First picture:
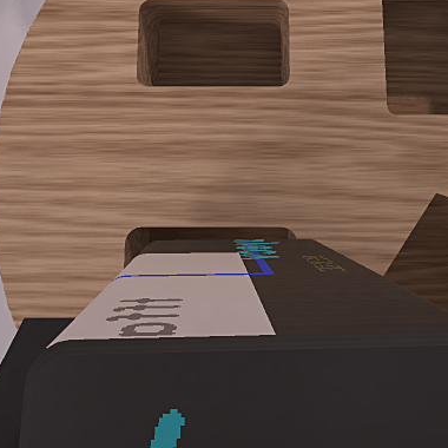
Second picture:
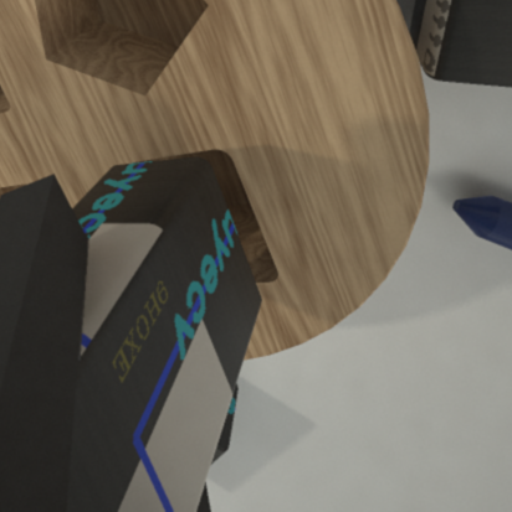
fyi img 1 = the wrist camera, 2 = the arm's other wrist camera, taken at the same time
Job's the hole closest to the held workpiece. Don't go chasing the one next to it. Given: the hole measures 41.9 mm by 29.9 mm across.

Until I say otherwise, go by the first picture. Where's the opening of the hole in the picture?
[210, 293]
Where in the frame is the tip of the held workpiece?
[233, 308]
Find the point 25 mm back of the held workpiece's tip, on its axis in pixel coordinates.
[240, 340]
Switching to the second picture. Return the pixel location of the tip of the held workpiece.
[183, 231]
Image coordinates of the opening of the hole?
[200, 221]
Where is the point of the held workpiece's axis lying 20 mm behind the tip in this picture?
[148, 292]
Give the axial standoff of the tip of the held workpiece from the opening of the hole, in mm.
10.6
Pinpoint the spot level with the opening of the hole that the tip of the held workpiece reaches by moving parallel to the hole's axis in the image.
[193, 204]
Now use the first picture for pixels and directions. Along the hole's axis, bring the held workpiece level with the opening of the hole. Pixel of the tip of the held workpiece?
[234, 294]
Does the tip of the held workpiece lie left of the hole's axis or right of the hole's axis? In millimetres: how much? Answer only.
5.7 mm right
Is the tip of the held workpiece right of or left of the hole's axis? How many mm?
5.7 mm right
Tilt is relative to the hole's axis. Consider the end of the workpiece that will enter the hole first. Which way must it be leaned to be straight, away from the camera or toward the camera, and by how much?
Toward the camera, 6°
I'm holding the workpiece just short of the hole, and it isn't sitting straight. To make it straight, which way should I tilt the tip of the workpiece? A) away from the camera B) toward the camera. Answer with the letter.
B
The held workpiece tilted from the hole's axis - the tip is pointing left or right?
left
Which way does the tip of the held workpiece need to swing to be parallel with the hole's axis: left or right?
right
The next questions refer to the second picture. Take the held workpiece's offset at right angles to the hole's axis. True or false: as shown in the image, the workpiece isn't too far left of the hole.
False
